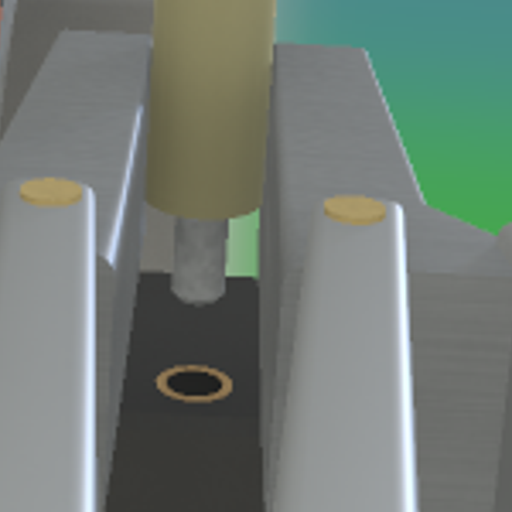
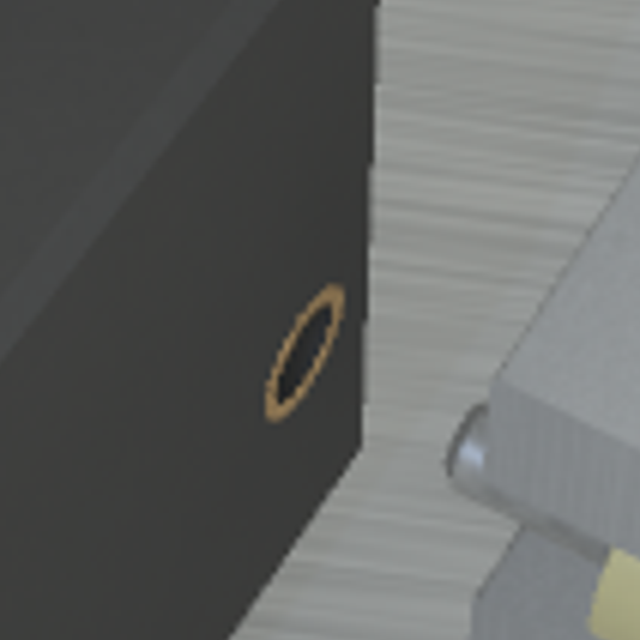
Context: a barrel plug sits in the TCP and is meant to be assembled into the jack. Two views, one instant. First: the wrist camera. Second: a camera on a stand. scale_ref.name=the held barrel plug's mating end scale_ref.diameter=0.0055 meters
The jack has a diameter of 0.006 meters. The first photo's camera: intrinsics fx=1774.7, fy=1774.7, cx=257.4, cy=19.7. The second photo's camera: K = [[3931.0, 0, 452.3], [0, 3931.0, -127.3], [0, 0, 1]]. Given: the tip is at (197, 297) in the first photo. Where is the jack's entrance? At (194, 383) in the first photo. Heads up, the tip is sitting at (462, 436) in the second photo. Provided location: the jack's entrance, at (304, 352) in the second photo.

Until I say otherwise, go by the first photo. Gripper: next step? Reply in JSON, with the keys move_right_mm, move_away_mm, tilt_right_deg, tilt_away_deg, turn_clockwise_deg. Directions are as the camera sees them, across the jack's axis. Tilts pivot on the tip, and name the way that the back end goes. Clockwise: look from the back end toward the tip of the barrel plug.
{"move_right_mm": 0.2, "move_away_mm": 0.0, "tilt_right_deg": 0, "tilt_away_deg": 0, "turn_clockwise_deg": 0}
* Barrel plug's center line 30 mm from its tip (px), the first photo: (214, 18)
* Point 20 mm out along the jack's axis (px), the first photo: (205, 205)
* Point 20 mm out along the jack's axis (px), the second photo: (630, 520)
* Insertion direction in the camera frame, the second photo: [-0.87, -0.40, 0.29]
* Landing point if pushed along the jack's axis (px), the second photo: (303, 355)
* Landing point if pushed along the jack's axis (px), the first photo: (192, 383)
